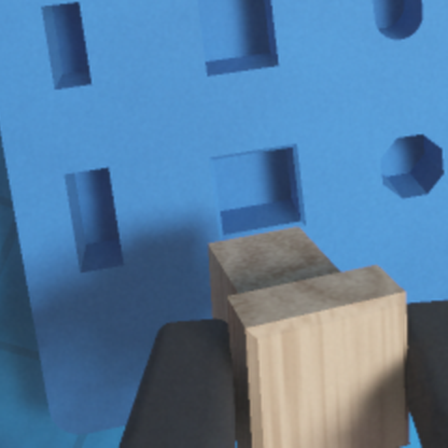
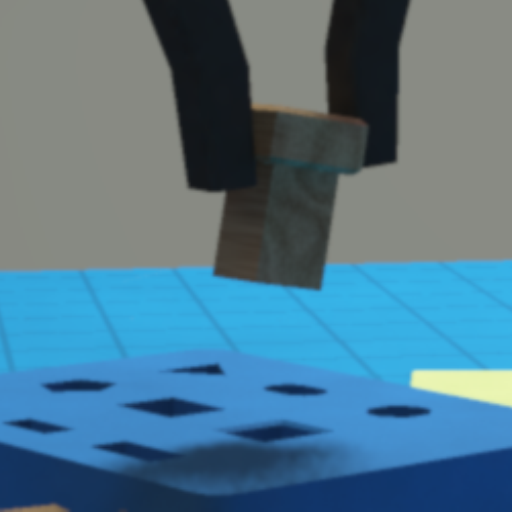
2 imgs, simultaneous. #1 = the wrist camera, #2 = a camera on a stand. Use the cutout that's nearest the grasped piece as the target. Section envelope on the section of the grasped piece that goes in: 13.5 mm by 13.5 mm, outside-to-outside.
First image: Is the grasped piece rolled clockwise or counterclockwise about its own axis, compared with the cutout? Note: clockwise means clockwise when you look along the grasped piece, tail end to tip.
Clockwise
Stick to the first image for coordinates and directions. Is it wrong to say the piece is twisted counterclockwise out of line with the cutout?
Yes
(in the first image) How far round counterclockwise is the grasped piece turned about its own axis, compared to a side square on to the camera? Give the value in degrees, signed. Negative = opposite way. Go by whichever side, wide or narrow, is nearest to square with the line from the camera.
-29
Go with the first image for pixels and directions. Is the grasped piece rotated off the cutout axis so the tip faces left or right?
Left
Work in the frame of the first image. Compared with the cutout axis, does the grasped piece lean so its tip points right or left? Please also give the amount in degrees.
Left, 10°
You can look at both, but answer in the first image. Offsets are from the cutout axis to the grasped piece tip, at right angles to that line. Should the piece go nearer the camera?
Yes
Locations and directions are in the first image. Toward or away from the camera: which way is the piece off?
Away from the camera
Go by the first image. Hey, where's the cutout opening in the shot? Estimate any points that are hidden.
(258, 192)
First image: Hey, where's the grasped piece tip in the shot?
(256, 279)
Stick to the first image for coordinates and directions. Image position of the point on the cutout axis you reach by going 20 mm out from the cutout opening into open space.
(273, 241)
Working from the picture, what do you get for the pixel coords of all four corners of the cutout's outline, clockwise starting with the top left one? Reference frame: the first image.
(213, 161), (293, 148), (301, 223), (223, 237)
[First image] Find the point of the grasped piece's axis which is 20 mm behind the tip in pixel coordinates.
(304, 348)
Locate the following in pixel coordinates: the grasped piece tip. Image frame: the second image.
(266, 283)
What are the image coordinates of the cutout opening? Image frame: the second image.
(273, 430)
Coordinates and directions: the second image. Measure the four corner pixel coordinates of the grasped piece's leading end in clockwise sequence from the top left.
(212, 276), (277, 284), (321, 291), (255, 282)
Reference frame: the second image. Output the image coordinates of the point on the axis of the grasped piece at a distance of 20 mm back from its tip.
(284, 168)
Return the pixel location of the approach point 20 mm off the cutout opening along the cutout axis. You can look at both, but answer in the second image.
(274, 315)
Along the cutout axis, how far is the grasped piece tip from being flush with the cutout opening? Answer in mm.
26 mm
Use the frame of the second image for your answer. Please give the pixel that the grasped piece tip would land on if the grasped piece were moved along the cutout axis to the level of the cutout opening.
(265, 435)
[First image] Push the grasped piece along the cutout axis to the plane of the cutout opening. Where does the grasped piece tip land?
(239, 209)
